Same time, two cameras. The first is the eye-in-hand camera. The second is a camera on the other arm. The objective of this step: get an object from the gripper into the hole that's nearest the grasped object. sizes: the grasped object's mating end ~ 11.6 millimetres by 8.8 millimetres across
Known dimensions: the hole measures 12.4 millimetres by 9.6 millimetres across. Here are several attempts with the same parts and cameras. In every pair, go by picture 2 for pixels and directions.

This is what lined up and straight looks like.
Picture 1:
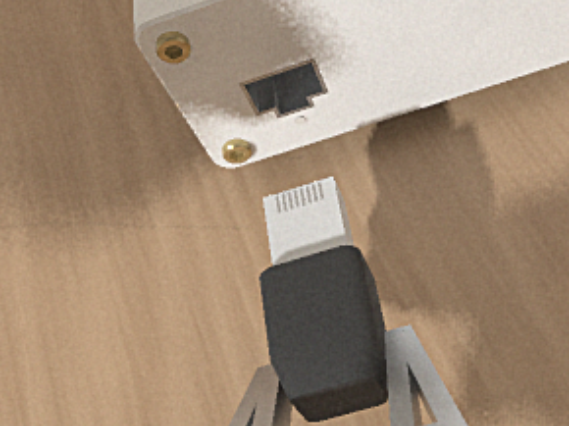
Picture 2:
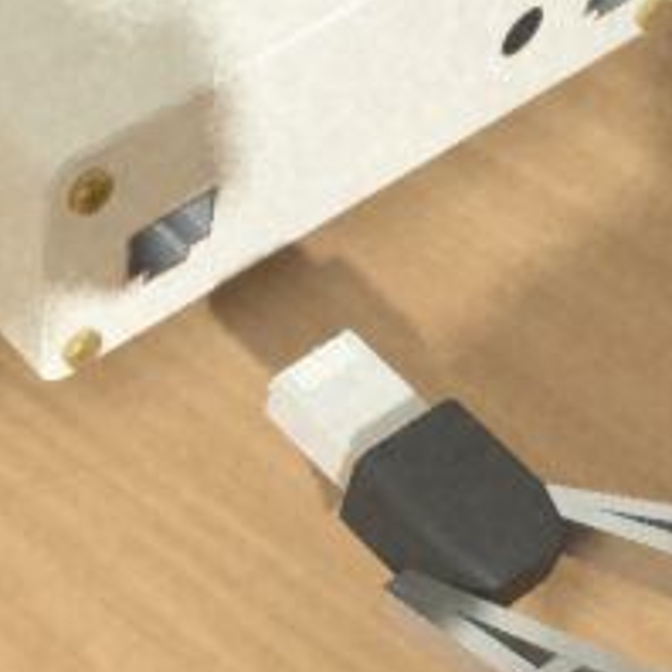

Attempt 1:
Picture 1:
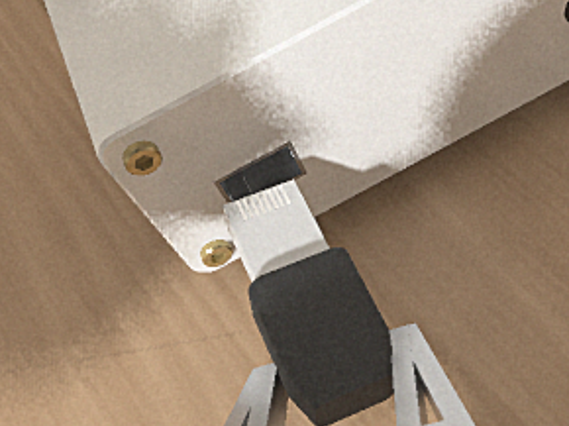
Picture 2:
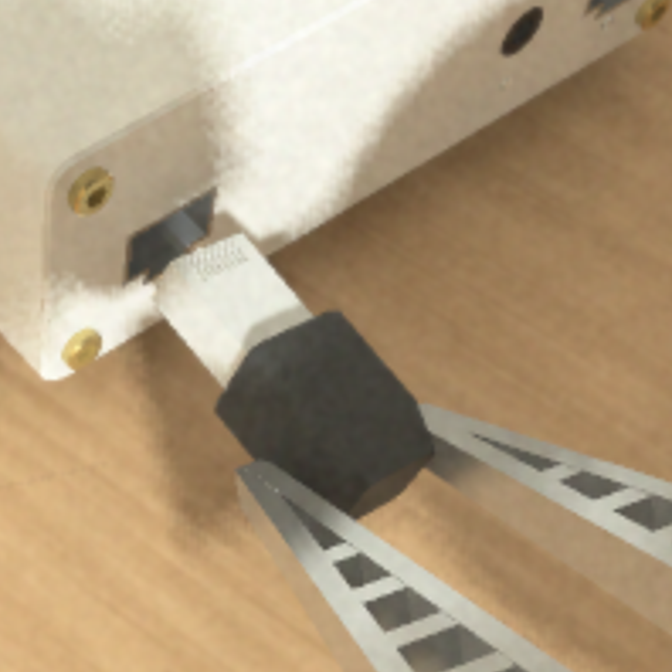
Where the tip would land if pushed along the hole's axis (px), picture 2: (159, 228)
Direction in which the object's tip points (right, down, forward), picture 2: [-0.58, -0.77, 0.24]

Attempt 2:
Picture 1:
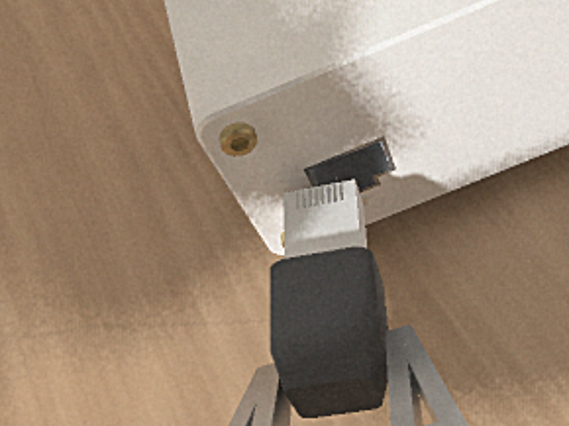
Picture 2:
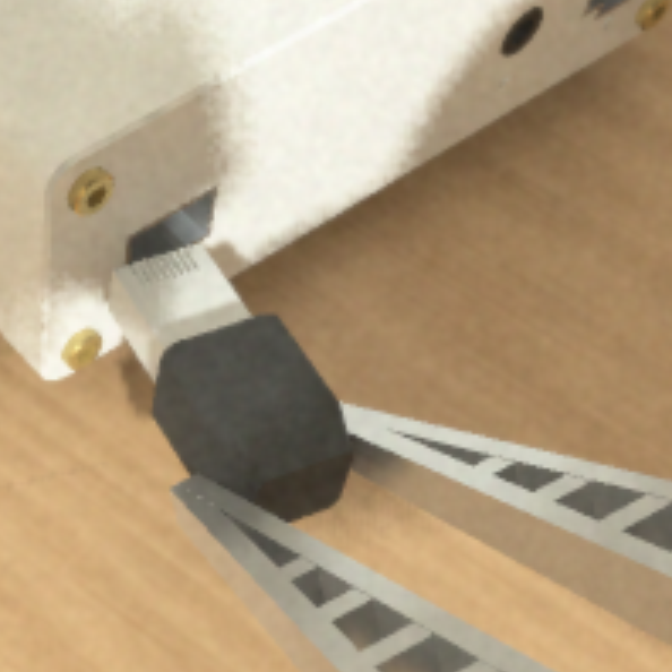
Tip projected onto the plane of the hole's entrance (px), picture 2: (133, 255)
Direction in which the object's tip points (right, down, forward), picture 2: [-0.43, -0.78, 0.47]

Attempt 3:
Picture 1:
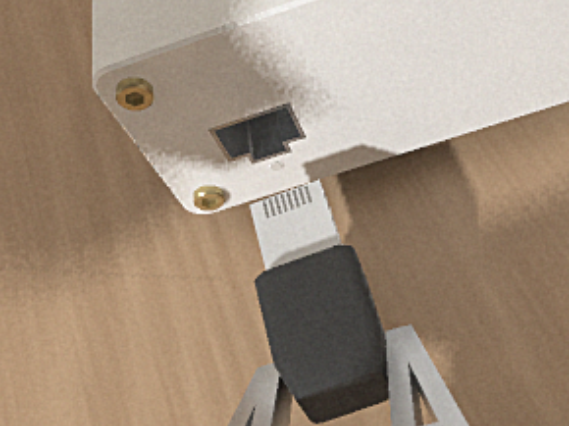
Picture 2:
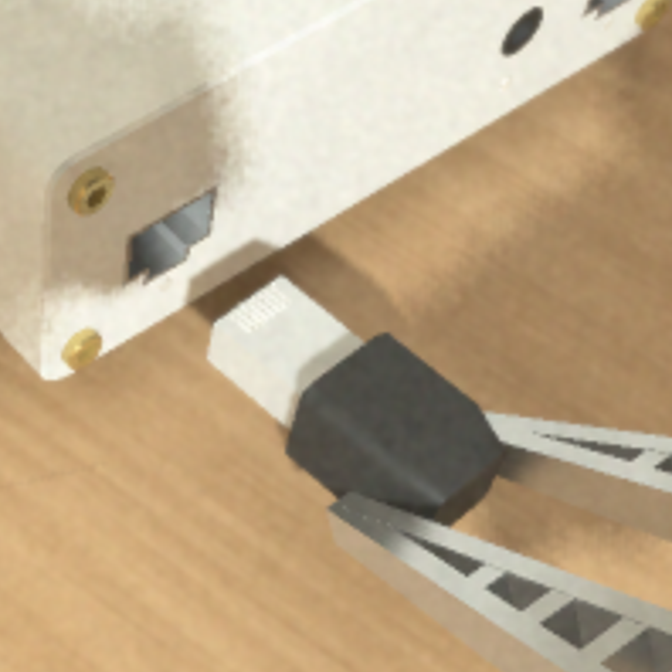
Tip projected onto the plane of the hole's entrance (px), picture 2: (180, 255)
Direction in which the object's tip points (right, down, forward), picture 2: [-0.67, -0.65, 0.34]

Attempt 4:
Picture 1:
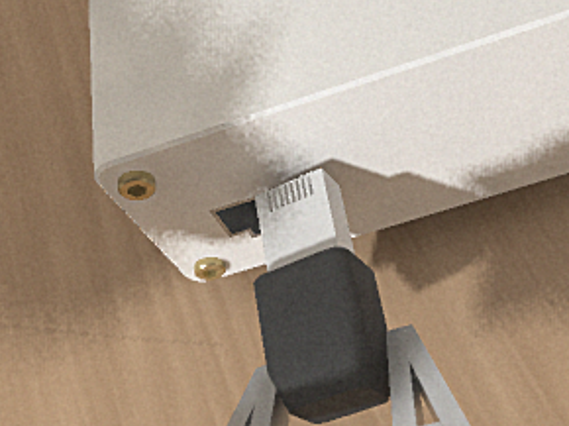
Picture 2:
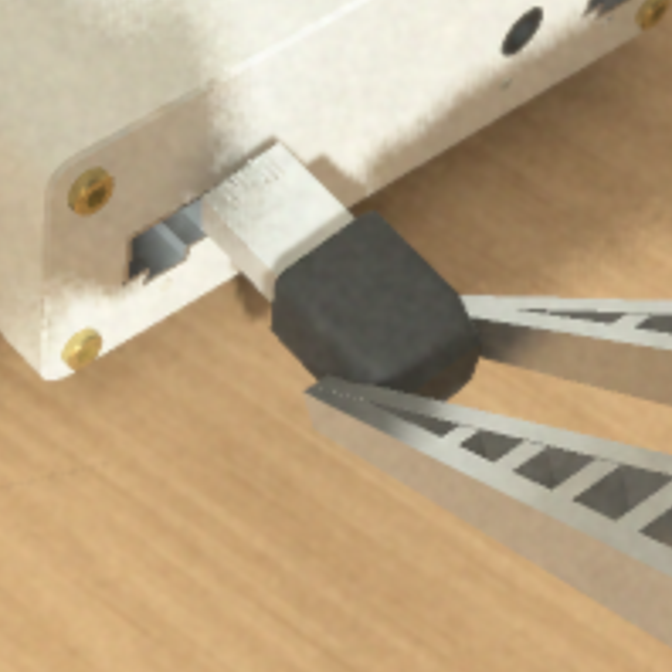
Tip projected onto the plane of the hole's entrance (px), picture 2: (226, 173)
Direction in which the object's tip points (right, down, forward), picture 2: [-0.60, -0.74, 0.31]
